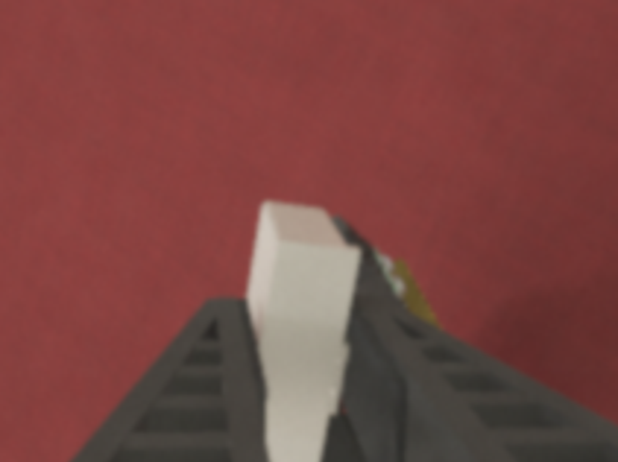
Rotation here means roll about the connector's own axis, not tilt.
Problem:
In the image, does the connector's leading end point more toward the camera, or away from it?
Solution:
away
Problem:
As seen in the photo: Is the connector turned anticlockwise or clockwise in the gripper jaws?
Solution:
clockwise
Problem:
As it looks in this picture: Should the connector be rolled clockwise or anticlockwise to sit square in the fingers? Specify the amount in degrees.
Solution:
anticlockwise, 9 deg
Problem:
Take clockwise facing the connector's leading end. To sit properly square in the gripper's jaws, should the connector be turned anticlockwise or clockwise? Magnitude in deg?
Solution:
clockwise, 9 deg
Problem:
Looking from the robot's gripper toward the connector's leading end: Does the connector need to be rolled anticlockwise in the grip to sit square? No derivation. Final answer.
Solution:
yes
